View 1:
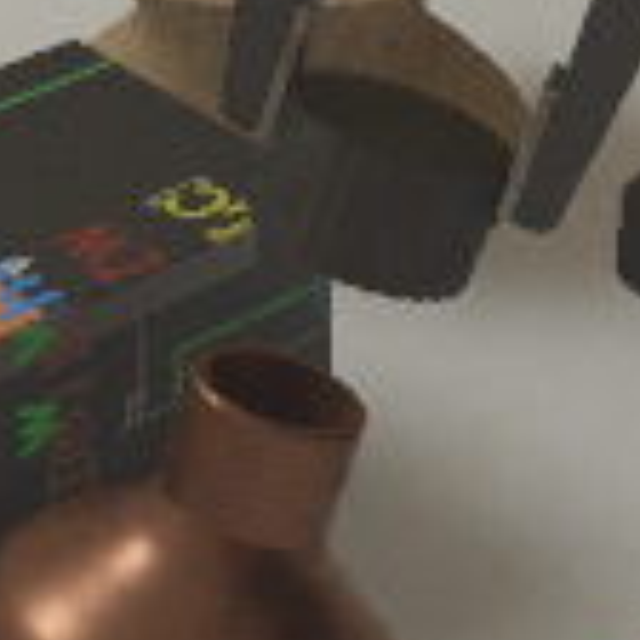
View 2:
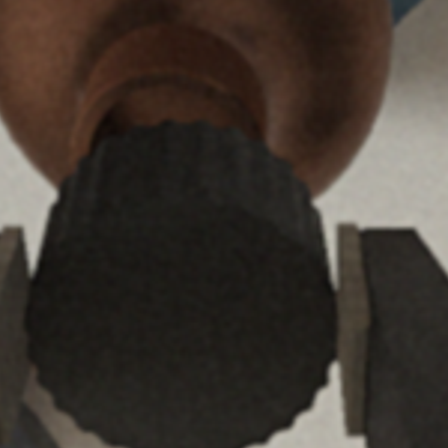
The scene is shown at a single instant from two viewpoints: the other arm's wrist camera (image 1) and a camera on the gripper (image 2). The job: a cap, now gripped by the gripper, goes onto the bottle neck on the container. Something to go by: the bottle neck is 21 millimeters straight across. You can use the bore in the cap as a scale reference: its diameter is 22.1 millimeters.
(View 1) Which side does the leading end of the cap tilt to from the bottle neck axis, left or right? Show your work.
Leading end at (357, 243)
10 mm back along its center line: (387, 163)
If it were straight, that would be at (384, 162)
The difference has a component of 3.4 px right
At about 9.27 px/mm, that's 3.4 / 9.27 = 0.4 mm
Its back end leans asin(0.4 / 10) = 2° that way, so its leading end points left
Final answer: Left
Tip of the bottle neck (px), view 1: (280, 389)
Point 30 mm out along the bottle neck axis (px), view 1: (358, 152)
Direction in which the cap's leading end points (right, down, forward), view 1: [-0.28, 0.89, 0.35]
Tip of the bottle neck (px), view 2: (169, 165)
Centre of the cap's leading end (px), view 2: (187, 252)
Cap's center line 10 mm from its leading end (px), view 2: (185, 308)
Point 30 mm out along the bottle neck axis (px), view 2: (146, 313)
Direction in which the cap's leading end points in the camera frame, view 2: [-0.08, -0.60, 0.80]
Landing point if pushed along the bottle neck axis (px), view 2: (197, 162)
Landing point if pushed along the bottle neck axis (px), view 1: (305, 397)
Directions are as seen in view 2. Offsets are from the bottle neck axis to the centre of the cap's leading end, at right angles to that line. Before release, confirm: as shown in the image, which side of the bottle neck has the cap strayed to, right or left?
Right
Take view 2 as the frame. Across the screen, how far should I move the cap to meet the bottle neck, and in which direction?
2.8 mm to the left
